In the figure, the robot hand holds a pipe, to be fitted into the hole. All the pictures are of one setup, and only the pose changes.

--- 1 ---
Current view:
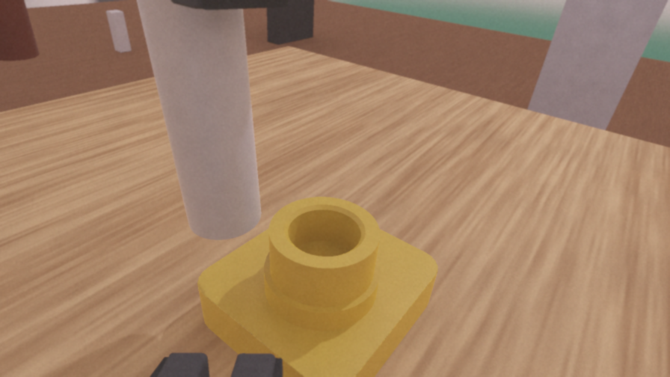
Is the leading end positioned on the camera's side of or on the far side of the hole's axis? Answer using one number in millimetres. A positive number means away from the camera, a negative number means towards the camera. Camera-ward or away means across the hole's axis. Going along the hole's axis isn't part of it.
7.2

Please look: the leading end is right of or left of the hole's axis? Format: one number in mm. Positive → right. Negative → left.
-30.6

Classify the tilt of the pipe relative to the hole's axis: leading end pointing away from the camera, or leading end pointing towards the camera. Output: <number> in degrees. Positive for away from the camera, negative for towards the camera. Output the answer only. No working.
1

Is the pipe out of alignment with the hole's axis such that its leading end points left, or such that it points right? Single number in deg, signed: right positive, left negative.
2
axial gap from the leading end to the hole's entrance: 0.6 mm

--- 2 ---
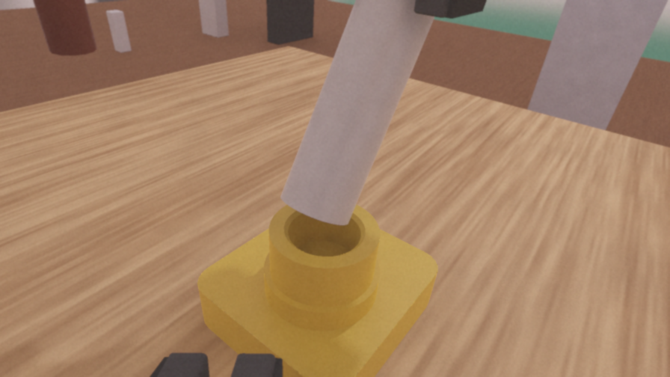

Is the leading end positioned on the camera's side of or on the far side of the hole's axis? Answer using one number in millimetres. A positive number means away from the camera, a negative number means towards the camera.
1.0

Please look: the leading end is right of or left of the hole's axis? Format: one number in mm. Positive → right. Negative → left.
-3.4

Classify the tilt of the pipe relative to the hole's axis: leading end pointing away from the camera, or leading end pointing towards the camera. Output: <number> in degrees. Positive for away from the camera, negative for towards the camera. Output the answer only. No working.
-23

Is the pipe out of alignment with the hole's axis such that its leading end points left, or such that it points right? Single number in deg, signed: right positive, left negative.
-18
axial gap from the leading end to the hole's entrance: 6.5 mm

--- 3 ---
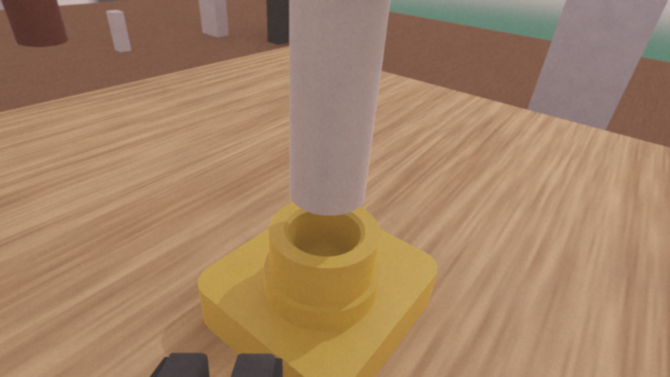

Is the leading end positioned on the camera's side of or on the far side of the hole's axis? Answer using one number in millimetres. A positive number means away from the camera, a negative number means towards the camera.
0.0

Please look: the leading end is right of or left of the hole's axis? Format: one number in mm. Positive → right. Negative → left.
0.0

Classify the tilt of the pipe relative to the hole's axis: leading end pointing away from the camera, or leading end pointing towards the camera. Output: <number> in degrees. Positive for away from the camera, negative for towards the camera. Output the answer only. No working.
0

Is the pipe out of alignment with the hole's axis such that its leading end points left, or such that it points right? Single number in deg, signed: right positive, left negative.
0
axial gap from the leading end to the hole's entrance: 13.4 mm

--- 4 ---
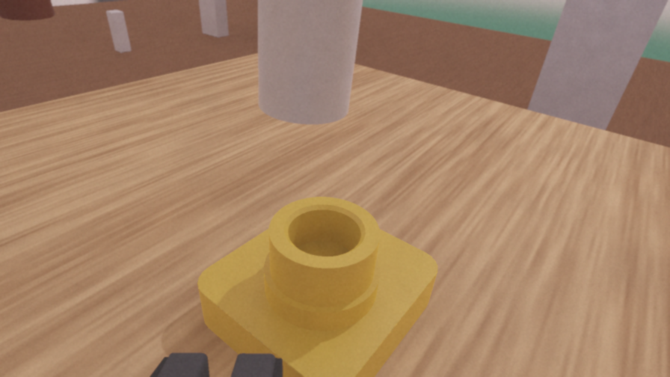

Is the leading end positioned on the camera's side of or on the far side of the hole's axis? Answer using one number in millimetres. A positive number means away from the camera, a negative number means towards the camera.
-2.9

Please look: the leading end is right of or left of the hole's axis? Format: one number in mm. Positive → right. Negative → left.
-7.2

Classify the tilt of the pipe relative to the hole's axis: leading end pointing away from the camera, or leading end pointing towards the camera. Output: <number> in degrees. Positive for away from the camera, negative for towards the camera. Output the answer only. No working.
0

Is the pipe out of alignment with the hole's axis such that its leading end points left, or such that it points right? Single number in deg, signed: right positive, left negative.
-2
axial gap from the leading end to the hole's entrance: 40.9 mm

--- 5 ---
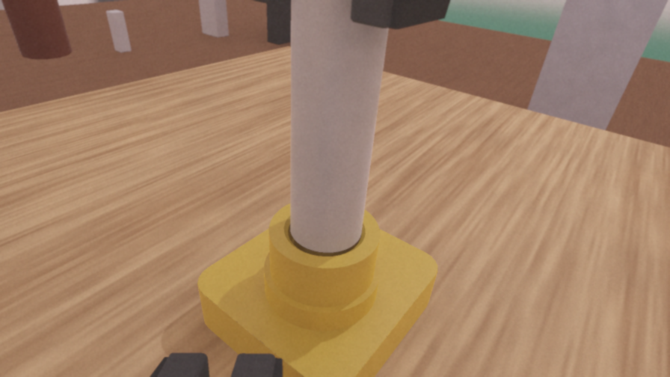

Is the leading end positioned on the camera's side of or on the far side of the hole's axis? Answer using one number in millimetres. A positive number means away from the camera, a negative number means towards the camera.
-0.1

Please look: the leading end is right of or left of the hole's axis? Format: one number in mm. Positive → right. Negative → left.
0.3

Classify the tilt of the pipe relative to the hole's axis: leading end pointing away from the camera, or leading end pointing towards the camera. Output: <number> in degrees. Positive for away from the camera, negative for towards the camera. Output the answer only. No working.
0

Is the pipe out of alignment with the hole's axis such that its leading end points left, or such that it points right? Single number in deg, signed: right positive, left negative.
0
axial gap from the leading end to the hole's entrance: 0.2 mm

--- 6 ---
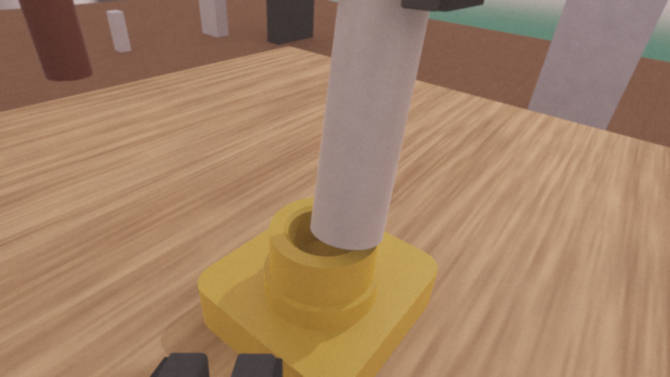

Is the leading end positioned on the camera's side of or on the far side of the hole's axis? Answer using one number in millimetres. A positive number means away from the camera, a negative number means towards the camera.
-2.9

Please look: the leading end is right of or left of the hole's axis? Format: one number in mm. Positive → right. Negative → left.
6.7

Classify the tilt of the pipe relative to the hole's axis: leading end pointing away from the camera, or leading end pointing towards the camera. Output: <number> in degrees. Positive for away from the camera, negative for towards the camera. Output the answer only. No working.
-11

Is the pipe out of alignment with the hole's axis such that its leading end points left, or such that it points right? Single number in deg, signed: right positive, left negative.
-3
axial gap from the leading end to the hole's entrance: 2.4 mm
